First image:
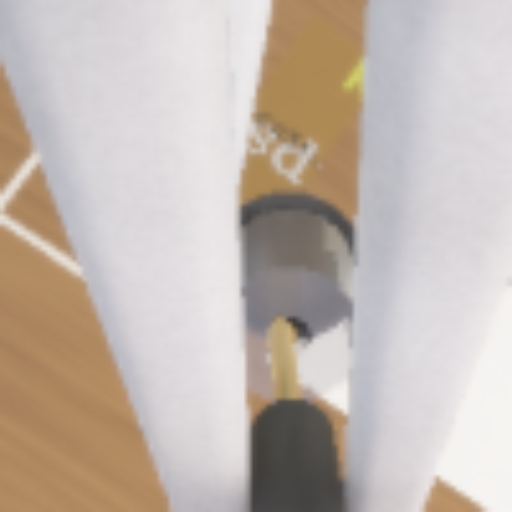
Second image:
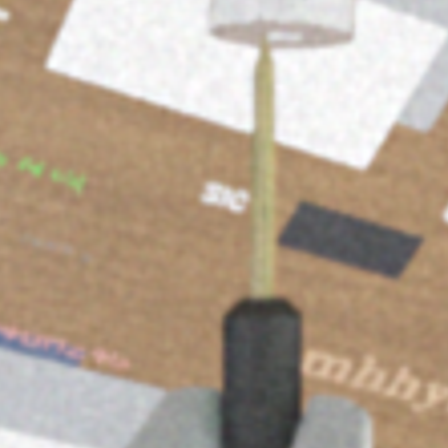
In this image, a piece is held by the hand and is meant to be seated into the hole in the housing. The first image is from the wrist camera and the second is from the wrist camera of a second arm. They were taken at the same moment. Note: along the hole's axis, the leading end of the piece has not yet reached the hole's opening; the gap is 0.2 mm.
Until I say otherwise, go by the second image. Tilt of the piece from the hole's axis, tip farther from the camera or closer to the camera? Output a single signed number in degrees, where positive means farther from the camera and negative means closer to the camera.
0
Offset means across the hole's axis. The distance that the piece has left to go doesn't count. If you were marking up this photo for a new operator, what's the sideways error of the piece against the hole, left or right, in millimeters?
Left, 1.8 mm
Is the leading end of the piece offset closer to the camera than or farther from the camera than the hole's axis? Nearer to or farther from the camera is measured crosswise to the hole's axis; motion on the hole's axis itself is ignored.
closer
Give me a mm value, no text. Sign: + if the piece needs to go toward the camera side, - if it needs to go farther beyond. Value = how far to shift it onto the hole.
-2.1
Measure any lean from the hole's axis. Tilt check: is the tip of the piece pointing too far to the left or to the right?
left
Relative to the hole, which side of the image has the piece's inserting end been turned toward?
Left
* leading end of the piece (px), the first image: (279, 317)
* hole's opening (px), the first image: (290, 337)
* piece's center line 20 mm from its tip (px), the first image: (287, 393)
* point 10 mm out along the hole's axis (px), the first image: (291, 372)
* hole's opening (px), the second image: (281, 36)
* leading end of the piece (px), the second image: (265, 33)
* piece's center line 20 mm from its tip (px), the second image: (263, 217)
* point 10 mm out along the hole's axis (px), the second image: (277, 125)
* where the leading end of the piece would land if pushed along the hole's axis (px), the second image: (265, 31)
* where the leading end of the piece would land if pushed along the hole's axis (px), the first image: (279, 316)
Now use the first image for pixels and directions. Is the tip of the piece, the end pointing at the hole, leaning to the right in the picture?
No
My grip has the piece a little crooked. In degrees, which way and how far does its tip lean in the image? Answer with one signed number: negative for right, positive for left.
2°
